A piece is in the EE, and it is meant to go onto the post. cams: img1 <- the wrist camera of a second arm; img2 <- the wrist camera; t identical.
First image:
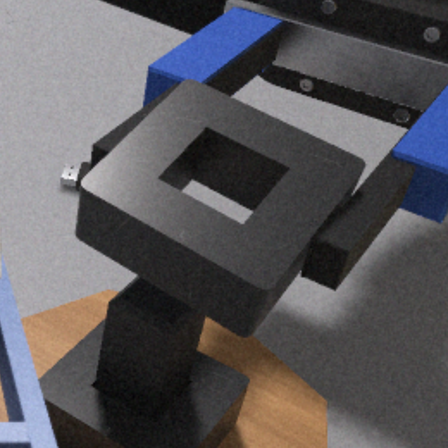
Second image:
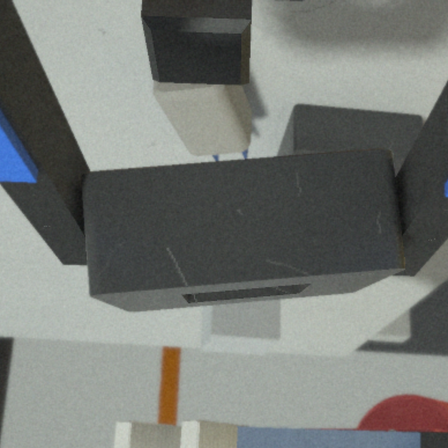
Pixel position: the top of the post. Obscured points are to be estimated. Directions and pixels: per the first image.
(160, 295)
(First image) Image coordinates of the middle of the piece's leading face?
(207, 225)
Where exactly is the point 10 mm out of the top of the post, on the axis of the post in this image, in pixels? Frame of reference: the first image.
(166, 269)
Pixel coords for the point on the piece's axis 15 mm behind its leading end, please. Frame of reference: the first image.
(219, 188)
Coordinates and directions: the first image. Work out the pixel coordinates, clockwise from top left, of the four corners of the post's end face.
(118, 296), (149, 268), (203, 293), (172, 324)
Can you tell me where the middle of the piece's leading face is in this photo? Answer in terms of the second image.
(236, 193)
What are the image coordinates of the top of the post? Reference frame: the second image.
(198, 59)
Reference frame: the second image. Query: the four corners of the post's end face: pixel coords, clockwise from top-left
(150, 30), (241, 33), (240, 85), (159, 82)
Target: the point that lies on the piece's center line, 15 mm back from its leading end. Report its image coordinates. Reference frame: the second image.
(242, 265)
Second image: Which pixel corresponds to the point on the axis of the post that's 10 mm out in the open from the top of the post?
(196, 99)
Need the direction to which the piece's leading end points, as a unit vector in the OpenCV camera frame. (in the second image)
[-0.09, -0.99, 0.10]
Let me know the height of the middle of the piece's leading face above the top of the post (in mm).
31
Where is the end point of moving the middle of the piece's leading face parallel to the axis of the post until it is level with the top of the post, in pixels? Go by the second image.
(240, 63)
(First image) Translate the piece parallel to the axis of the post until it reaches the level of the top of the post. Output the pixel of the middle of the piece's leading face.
(186, 310)
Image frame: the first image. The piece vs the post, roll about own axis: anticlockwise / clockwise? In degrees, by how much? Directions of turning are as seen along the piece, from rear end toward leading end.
0.2° clockwise
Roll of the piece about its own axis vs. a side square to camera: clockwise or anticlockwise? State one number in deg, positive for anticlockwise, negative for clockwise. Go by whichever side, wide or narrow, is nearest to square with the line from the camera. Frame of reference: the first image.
-18.0
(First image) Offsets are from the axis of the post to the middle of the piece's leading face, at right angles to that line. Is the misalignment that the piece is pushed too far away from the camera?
No
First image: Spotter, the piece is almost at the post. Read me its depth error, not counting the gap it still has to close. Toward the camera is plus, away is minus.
+4 mm
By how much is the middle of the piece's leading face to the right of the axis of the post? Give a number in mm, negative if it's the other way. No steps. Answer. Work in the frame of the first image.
8
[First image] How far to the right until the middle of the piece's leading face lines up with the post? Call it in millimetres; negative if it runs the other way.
-8
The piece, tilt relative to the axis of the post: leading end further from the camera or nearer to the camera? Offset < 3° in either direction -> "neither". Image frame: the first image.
Further
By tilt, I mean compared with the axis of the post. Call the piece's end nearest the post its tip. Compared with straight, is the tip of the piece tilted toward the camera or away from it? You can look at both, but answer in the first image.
The tip is tilted 14.5° away from the camera.
